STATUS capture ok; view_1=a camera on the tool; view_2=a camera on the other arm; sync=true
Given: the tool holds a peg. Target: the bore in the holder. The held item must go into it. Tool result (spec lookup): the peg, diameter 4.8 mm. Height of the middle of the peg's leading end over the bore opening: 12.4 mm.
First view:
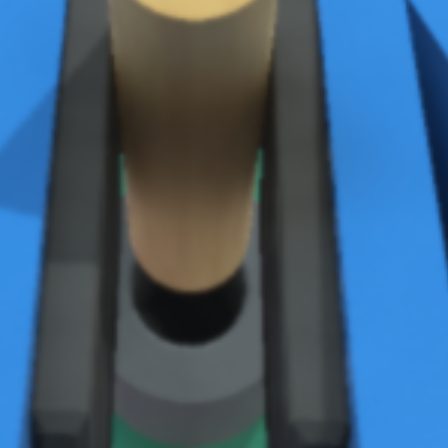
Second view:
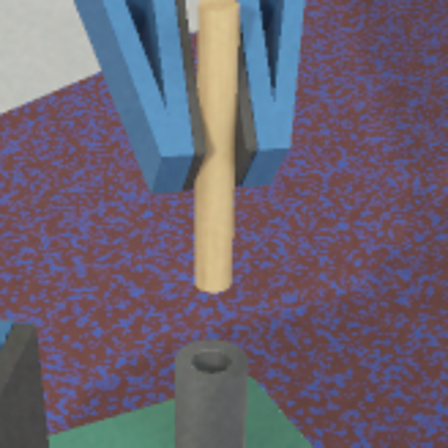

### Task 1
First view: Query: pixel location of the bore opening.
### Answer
(188, 286)
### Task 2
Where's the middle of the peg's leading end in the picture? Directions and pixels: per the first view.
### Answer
(189, 229)
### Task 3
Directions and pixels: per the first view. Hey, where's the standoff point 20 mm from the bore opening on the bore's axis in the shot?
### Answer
(189, 186)
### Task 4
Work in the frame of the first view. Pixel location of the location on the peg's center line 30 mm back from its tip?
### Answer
(192, 17)
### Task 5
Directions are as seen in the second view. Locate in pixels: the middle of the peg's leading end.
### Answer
(213, 282)
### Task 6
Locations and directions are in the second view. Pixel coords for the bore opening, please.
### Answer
(211, 360)
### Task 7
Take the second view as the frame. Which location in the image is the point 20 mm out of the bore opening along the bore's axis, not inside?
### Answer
(214, 231)
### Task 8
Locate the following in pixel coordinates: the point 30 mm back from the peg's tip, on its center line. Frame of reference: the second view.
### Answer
(217, 68)
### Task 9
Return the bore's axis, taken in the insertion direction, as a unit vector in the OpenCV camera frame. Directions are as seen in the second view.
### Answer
[-0.03, 0.88, 0.47]
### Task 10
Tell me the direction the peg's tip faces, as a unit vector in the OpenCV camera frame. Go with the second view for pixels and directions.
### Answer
[-0.03, 0.88, 0.47]
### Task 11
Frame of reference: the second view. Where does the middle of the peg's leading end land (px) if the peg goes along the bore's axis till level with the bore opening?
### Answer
(211, 360)
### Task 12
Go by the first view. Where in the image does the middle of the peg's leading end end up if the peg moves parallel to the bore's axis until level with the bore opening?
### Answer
(188, 287)
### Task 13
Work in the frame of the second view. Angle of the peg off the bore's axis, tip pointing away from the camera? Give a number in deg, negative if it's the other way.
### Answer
0
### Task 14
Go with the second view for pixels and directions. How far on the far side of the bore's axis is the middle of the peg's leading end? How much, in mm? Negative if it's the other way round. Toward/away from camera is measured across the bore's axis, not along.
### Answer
0.0
